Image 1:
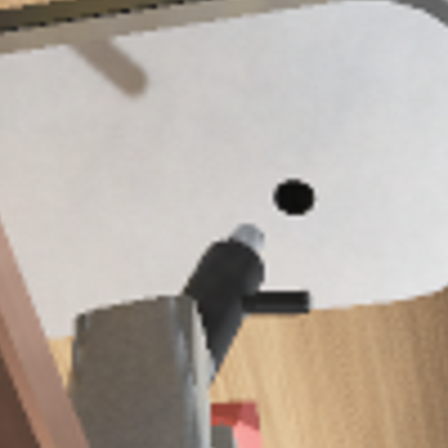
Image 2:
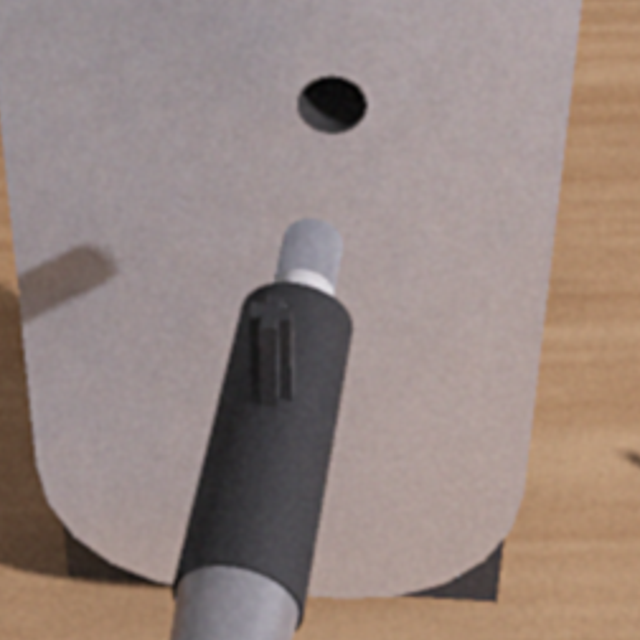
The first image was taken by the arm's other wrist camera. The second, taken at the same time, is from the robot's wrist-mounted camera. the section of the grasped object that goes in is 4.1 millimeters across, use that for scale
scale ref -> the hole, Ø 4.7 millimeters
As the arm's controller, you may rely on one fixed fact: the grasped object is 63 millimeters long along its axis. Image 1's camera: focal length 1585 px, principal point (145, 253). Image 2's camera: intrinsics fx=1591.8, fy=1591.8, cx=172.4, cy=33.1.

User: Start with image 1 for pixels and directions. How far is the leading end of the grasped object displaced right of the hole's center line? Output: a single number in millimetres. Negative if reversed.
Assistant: -4.6

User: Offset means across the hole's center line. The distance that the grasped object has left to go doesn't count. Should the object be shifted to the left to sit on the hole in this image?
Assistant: No

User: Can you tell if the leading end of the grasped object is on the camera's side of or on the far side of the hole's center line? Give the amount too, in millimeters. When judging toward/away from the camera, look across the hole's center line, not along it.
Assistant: Far side, 0.5 mm

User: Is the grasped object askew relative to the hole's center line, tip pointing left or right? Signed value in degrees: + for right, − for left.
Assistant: 9.0

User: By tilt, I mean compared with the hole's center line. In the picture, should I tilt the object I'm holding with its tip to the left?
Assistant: Yes

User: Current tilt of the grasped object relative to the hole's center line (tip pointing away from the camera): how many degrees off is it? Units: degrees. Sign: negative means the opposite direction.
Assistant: 4.3
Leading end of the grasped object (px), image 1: (248, 238)
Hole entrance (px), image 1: (294, 197)
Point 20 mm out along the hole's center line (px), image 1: (281, 291)
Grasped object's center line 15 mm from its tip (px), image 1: (215, 300)
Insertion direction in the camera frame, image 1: [0.15, -0.55, 0.82]
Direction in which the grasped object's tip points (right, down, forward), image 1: [0.29, -0.46, 0.84]
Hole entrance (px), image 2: (332, 105)
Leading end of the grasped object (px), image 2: (313, 238)
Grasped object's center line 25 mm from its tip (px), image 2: (247, 553)
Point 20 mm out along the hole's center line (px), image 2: (326, 286)
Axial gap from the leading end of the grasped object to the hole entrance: 9.8 mm
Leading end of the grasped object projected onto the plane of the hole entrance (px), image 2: (317, 155)
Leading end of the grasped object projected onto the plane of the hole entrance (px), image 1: (256, 195)

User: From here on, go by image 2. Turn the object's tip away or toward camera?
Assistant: away

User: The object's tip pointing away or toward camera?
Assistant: toward
